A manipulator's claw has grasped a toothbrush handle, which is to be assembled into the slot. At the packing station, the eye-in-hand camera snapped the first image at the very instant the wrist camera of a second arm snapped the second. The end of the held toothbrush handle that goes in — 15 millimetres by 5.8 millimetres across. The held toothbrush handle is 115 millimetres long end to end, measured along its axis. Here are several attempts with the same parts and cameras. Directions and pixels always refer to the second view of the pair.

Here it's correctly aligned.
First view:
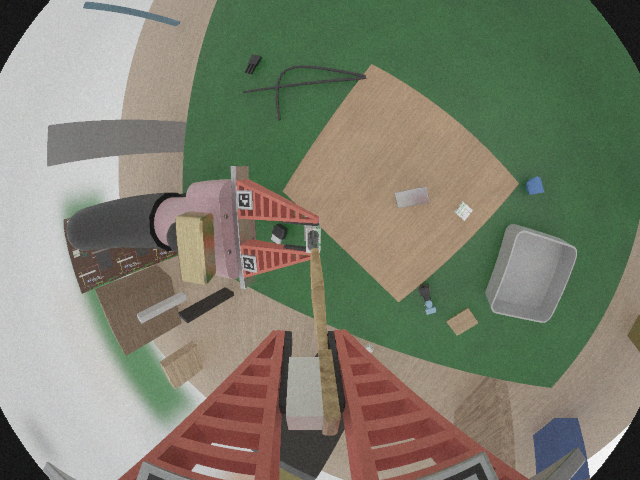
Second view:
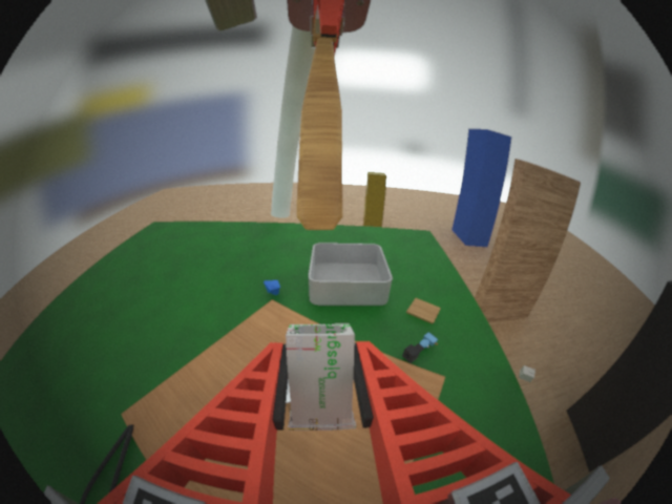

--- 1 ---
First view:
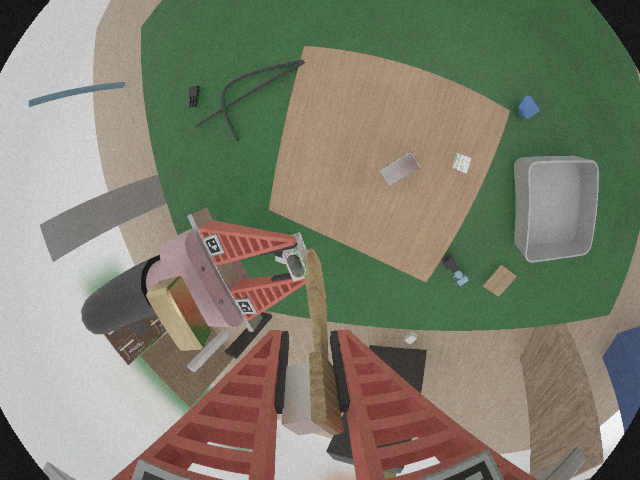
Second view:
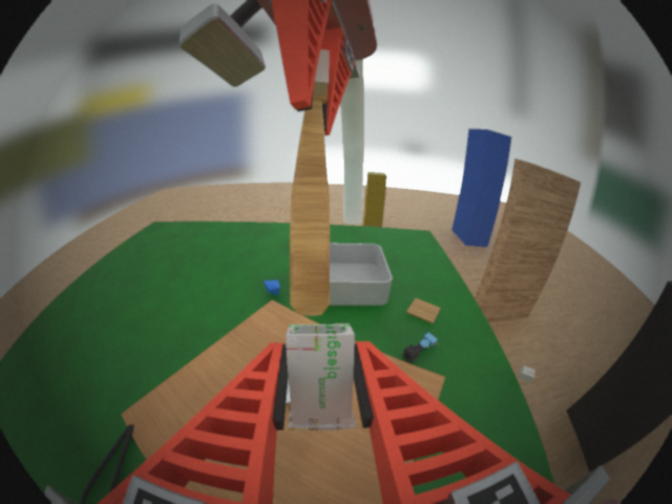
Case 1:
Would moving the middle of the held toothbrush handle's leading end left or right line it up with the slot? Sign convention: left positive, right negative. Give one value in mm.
-3

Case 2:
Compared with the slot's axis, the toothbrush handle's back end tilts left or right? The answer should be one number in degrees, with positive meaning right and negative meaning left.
0
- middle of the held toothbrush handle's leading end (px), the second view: (310, 314)
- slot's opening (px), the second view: (319, 329)

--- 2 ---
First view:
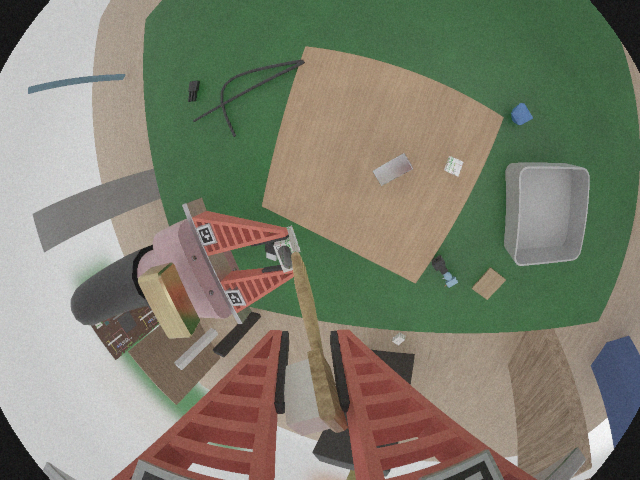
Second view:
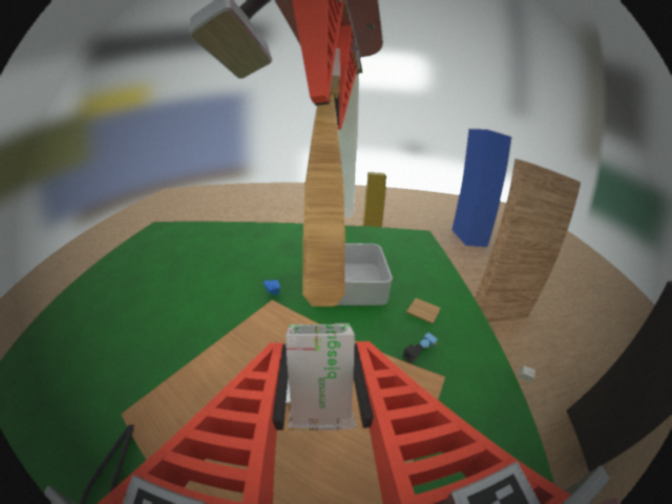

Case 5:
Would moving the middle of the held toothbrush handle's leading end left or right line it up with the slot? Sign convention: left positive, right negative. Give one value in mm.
2

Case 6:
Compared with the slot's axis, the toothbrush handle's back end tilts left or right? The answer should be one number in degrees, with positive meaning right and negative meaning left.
0
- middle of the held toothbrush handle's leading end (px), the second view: (324, 305)
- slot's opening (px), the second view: (319, 329)

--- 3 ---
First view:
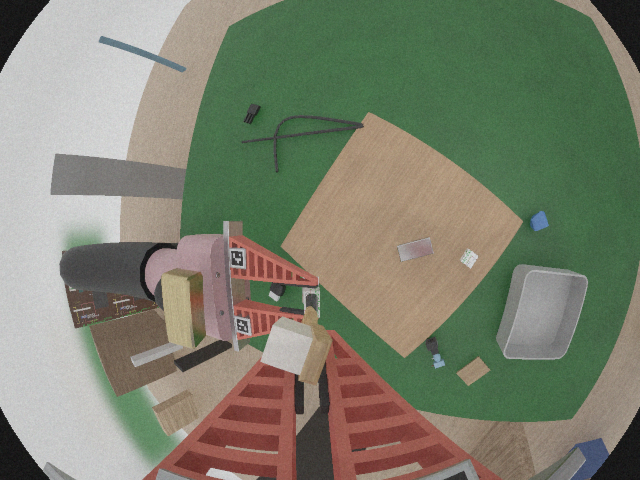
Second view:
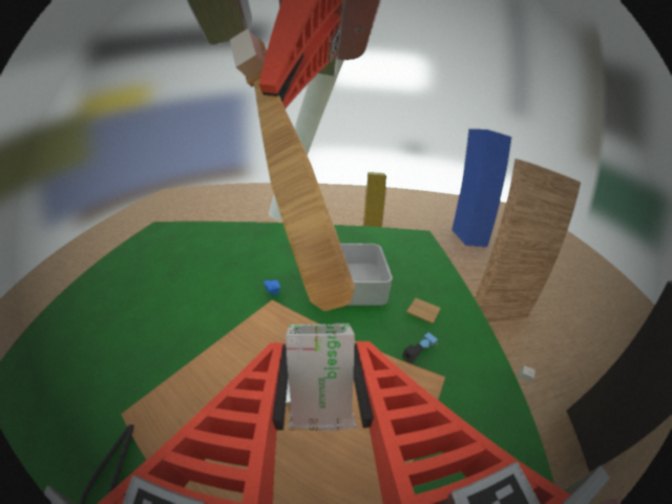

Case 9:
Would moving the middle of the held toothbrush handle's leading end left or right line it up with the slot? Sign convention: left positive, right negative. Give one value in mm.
5

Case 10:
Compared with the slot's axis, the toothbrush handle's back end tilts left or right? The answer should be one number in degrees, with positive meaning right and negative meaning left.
-19
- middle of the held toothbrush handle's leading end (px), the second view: (336, 306)
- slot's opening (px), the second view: (319, 329)

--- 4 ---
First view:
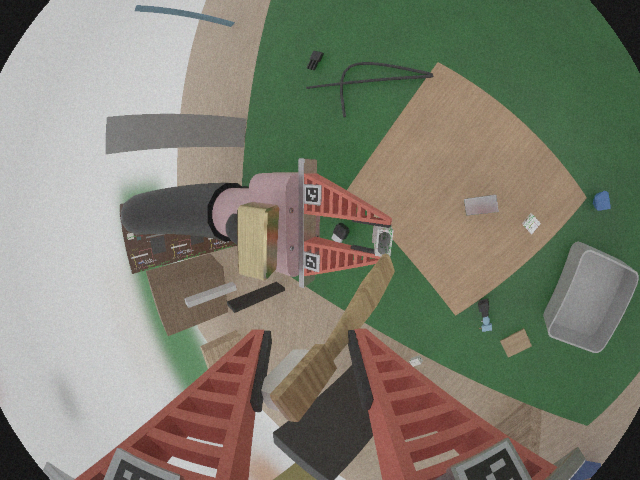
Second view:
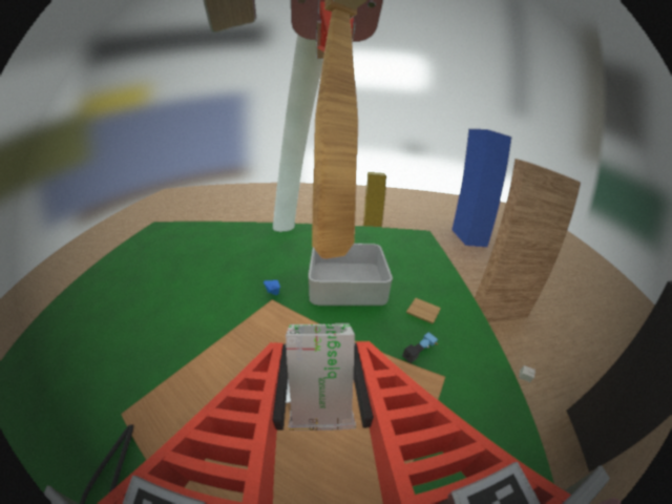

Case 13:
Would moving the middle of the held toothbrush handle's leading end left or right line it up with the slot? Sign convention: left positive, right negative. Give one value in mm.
5

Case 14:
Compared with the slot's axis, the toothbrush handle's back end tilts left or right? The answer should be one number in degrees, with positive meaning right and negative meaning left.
1
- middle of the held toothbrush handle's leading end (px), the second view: (333, 255)
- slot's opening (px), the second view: (319, 329)
